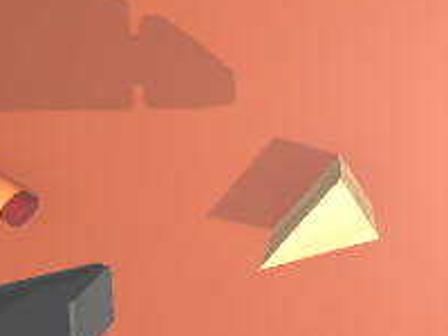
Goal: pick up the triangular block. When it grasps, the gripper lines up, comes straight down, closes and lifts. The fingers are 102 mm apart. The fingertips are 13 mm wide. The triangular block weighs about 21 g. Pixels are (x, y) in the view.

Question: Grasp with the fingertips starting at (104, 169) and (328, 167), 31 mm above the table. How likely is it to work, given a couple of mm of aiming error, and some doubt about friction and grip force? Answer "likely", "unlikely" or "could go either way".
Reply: unlikely
